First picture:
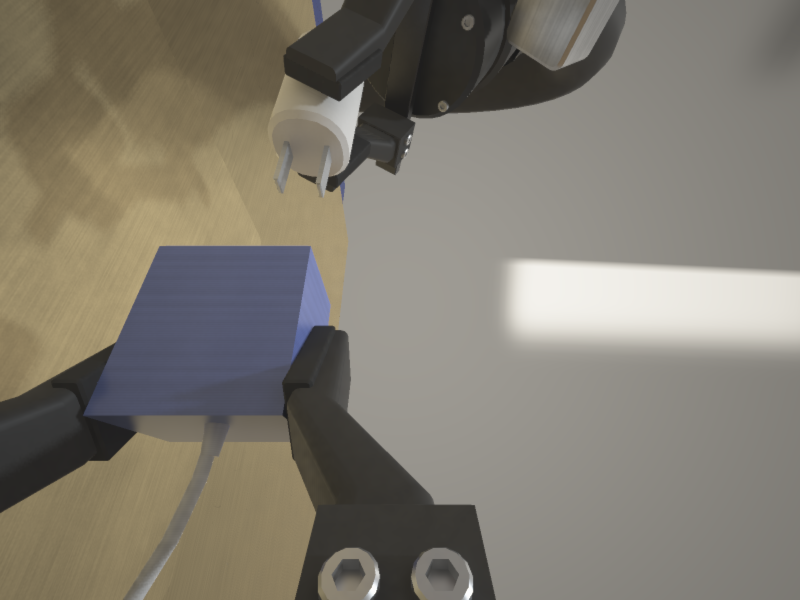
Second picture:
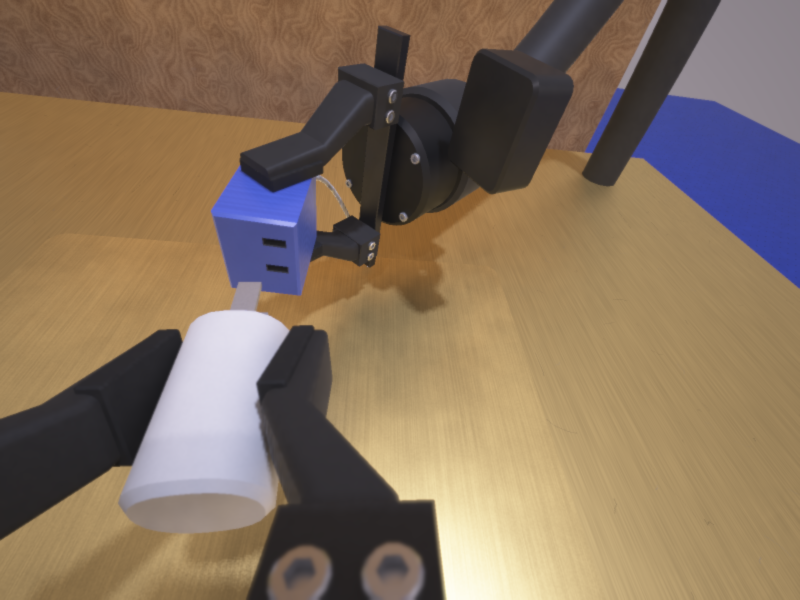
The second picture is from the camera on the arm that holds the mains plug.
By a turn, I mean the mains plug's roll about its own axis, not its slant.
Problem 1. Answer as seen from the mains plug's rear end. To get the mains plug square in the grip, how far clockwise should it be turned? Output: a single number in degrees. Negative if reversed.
-7
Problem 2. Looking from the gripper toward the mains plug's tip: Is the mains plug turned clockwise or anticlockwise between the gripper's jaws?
clockwise
